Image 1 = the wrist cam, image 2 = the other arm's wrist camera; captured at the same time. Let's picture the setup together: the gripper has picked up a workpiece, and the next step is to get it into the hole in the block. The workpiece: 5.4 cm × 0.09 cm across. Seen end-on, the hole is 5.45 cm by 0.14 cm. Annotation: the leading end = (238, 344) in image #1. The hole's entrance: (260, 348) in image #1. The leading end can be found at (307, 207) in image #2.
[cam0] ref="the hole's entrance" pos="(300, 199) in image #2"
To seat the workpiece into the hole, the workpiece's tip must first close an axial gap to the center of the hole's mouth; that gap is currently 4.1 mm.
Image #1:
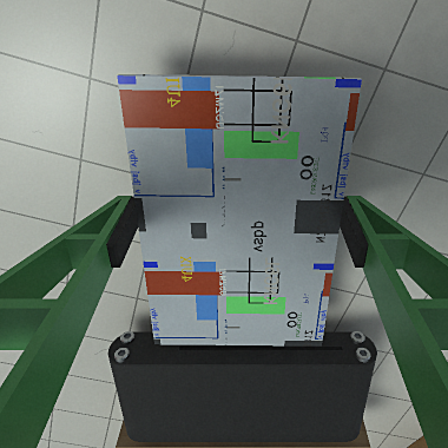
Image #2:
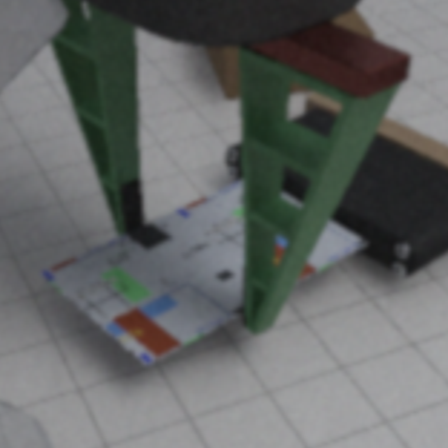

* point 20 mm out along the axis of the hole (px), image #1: (261, 304)
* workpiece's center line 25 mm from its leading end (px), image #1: (238, 285)
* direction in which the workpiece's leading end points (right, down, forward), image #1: [-0.01, 0.89, 0.45]
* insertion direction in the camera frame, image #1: [0.00, 0.89, 0.45]
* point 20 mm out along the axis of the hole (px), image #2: (256, 221)
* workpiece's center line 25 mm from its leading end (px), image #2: (250, 236)
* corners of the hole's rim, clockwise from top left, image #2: (247, 167), (357, 230), (357, 233), (247, 171)
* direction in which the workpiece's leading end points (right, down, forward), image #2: [0.76, -0.46, 0.45]
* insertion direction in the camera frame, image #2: [0.75, -0.47, 0.46]
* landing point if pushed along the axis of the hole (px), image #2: (316, 203)
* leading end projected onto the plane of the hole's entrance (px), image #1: (238, 353)
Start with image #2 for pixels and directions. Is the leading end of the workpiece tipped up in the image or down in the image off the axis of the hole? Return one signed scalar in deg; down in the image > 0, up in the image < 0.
1
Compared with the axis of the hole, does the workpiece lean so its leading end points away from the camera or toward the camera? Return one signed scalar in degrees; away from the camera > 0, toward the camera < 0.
0
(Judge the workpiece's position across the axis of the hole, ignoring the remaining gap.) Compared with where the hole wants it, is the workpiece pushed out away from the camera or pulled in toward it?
Pulled in
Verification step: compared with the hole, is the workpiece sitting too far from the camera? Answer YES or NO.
NO
